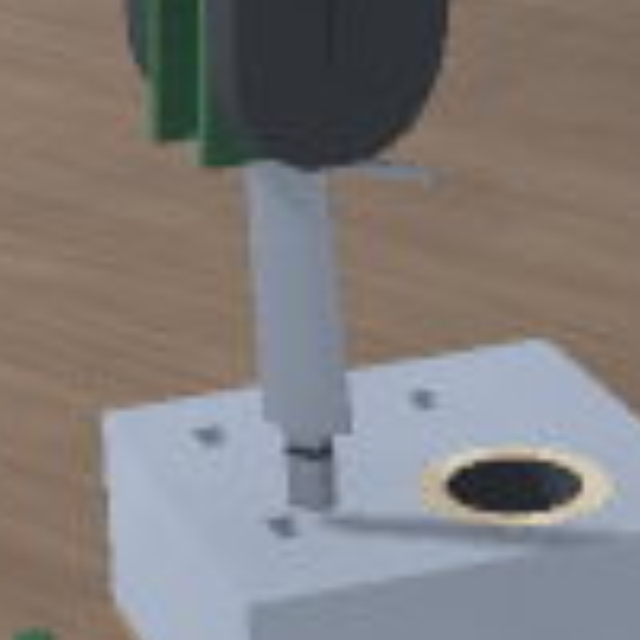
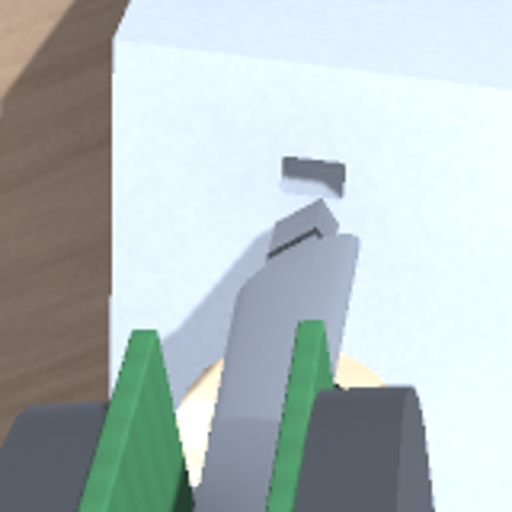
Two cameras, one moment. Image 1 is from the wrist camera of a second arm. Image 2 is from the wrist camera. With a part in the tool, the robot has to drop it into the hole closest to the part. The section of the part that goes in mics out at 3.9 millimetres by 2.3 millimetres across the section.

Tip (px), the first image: (313, 505)
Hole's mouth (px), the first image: (286, 526)
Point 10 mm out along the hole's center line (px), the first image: (284, 426)
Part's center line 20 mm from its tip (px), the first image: (297, 302)
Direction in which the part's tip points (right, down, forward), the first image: [0.13, 0.83, 0.54]
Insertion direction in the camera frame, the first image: [0.07, 0.84, 0.53]
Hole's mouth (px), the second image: (313, 178)
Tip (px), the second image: (307, 222)
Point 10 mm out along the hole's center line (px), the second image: (300, 244)
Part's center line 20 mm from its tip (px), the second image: (281, 353)
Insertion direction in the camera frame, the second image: [-0.04, -0.57, 0.82]
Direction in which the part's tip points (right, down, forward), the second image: [-0.05, -0.52, 0.85]
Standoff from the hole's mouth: 1.7 mm
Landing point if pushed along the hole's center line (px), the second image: (309, 212)
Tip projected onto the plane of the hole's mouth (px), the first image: (314, 521)
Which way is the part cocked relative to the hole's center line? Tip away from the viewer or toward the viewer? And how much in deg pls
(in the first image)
Away, 1 degree
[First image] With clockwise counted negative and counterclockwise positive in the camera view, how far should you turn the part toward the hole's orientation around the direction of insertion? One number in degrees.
-37°
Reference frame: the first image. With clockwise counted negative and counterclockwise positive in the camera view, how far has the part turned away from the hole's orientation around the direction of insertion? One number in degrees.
+37°
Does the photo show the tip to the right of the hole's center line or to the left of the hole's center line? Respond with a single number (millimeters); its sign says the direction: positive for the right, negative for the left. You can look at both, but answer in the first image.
2.6
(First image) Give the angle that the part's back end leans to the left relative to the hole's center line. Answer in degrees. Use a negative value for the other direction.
3
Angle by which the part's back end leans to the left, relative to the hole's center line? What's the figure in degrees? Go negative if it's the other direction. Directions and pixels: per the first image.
3
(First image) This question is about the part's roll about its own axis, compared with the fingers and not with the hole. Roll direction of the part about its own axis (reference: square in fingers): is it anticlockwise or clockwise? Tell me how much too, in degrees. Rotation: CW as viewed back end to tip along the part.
Anticlockwise, 26 degrees
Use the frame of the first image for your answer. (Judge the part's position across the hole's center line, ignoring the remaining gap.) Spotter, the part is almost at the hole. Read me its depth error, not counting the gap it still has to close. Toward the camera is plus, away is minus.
-0.8 mm
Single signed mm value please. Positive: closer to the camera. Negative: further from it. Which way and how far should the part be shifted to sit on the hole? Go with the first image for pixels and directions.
0.8
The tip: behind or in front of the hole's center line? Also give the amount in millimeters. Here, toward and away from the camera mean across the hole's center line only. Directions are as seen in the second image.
Behind, 2.7 mm
